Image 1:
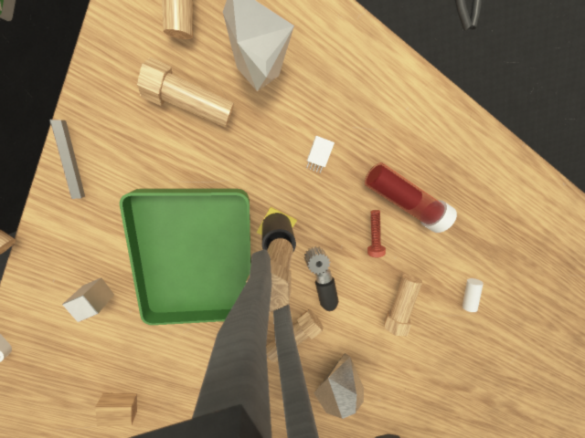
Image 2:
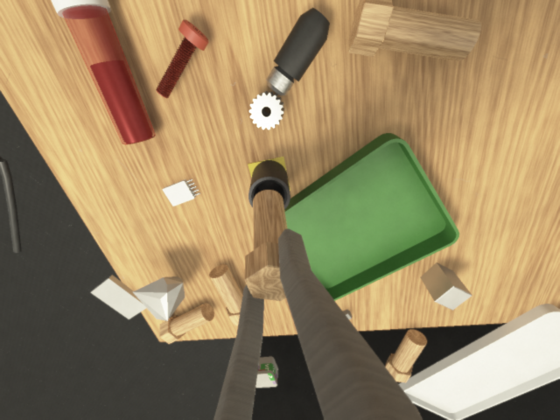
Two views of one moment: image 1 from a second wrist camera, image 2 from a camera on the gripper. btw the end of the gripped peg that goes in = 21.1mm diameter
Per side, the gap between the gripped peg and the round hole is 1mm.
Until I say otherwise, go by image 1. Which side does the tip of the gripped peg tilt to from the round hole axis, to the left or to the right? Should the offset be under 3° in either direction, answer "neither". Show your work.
Tip at x=280, y=249
50 mm back along its center line: x=272, y=277
If it were straight, that would be at x=285, y=283
The difference has a component of 12.3 px to the left
At about 1.44 px/mm, that's 12.3 / 1.44 = 8.5 mm
Its rear end leans asin(8.5 / 50) = 10° that way, so its tip points to the right
=> Right

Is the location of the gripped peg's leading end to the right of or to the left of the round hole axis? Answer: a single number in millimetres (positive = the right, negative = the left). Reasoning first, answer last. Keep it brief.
Tip at x=280, y=249, round hole at x=279, y=244
Gap along the axis ≈ 10.5 mm
Pushed straight in, it lands at x=280, y=244
Its miss has a component of 1.0 px to the right
Scale that way ≈ 1.11 px/mm
Offset = 1.0 / 1.11 = 0.9 mm
=> +0.9

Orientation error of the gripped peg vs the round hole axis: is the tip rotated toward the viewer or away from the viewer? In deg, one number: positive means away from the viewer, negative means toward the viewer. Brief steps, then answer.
Tip at x=280, y=249
50 mm back along its center line: x=272, y=277
If it were straight, that would be at x=285, y=283
The difference has a component of 6.6 px toward the viewer
At about 1.21 px/mm, that's 6.6 / 1.21 = 5.5 mm
Its rear end leans asin(5.5 / 50) = 6° that way, so its tip points away from the viewer
=> +6

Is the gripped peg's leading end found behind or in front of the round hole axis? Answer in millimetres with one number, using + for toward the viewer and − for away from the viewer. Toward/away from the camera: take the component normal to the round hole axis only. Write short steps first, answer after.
Image 1: tip at x=280, y=249, round hole at x=279, y=244
Image 2: tip at x=268, y=202, round hole at x=269, y=196
Let g be the gap along the axis, d the offset away from image 1's camera, and s the offset to the right in image 1
s ≈ 0.9 mm
In image 1 it looks 4.6 mm out along the axis: 0.45 g + 0.89 d = 4.6
In image 2 it looks 3.8 mm out along the axis: 0.4 g - 0.7 d - 0.6 s = 3.8
Solving: g = 10.6 mm, d = -0.2 mm
=> +0.2
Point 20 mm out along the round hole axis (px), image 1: x=280, y=255
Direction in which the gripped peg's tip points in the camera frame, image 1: [0.11, -0.33, 0.94]
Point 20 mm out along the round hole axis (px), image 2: x=269, y=209
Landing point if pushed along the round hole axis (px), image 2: x=268, y=196

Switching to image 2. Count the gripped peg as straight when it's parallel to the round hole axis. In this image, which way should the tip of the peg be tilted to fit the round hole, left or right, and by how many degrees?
Right, 3 degrees

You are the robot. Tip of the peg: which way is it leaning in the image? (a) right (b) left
b
